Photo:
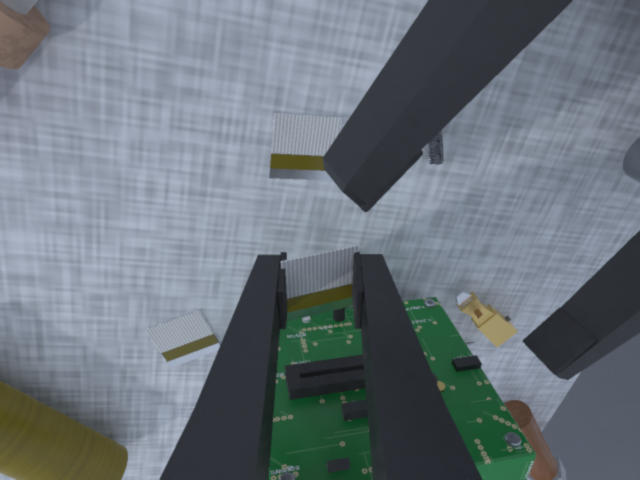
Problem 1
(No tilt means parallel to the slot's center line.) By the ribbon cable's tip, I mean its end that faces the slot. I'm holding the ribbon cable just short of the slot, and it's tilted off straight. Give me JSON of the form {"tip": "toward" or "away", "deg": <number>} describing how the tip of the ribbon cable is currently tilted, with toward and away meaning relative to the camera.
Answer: {"tip": "away", "deg": 4}
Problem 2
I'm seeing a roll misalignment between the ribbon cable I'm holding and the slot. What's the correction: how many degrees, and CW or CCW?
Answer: 8° CW
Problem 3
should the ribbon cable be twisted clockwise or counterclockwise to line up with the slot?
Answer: clockwise
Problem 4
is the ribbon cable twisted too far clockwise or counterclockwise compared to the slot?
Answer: counterclockwise
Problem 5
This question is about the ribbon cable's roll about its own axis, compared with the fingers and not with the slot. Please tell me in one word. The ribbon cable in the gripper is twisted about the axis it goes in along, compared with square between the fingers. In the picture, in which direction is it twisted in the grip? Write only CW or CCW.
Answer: CCW
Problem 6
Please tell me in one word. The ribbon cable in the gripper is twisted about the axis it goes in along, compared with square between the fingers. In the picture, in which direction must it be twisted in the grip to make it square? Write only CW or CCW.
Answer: CW
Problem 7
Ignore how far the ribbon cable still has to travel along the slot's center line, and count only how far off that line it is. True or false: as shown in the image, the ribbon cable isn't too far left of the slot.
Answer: False
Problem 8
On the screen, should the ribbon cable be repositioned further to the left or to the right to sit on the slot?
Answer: It should be repositioned further to the right.
